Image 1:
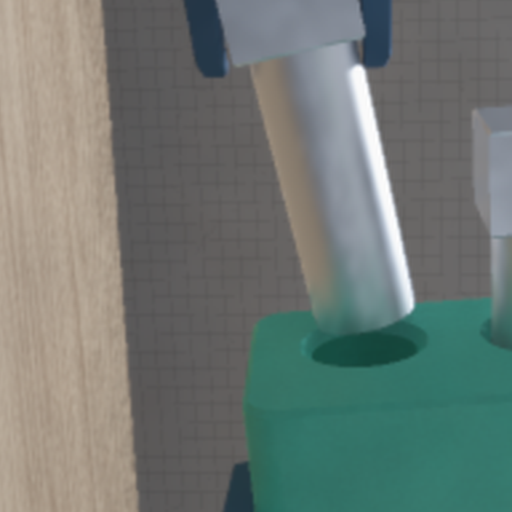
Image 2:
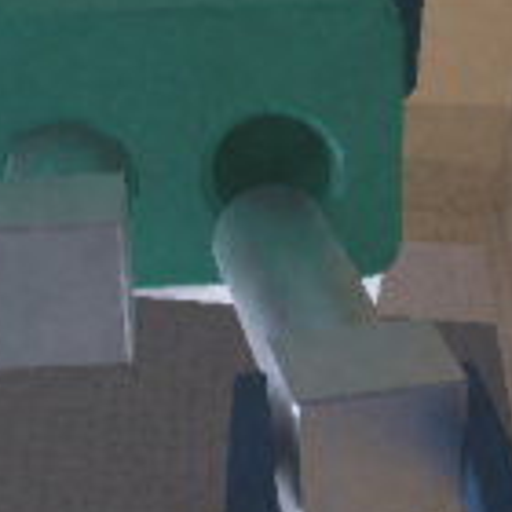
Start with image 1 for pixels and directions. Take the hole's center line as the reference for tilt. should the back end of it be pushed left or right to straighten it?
right
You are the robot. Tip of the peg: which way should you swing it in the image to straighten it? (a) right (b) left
b
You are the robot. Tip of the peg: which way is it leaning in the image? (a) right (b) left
a
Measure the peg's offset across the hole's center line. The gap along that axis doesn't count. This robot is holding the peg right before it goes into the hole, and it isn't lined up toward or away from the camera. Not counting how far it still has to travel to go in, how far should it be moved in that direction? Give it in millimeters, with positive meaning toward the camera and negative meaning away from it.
+9 mm
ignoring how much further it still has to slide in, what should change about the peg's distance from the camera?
make it closer
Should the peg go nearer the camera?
Yes
